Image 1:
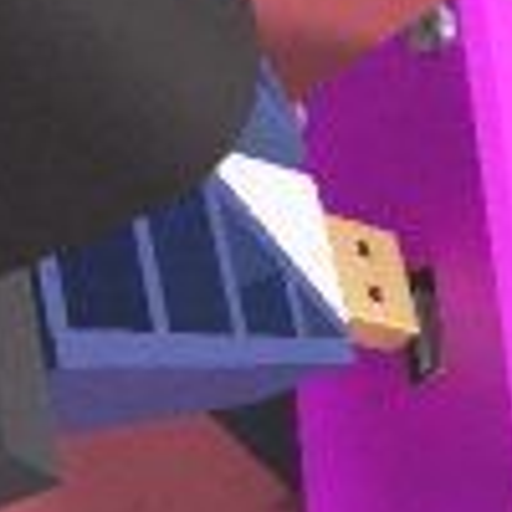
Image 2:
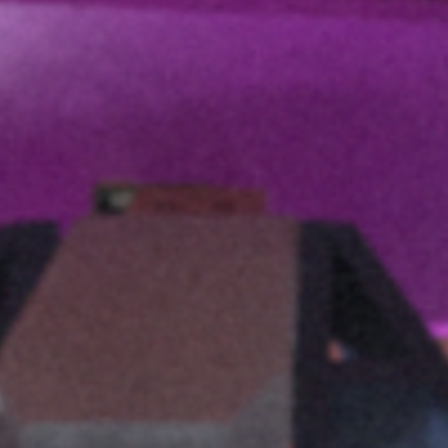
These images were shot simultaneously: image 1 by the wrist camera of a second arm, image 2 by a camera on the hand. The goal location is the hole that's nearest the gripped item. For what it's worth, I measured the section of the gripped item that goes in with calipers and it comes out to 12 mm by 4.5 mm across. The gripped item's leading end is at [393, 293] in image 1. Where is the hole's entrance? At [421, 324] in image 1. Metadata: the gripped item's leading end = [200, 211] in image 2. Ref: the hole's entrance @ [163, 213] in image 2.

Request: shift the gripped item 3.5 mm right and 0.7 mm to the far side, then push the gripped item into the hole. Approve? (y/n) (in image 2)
No. That move goes the wrong way. Tilt the gripped item's rear end 7° right, pivoting on its leading end. Roll it 4° clockwise, as seen from its rear end. Shift the gripped item 3.5 mm left and 0.7 mm to the far side. Then guide it straight in.
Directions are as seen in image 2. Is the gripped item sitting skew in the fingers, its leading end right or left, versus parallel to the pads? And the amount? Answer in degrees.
0°
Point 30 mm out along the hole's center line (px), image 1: [197, 233]
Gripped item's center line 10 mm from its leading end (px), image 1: [323, 273]
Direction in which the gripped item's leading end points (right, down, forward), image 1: [0.75, 0.15, 0.64]
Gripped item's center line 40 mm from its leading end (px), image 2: [147, 389]
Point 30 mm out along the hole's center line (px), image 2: [164, 336]
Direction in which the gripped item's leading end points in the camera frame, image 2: [-0.04, -0.15, 0.99]
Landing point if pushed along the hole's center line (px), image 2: [200, 203]
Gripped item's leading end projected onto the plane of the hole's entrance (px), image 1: [411, 300]
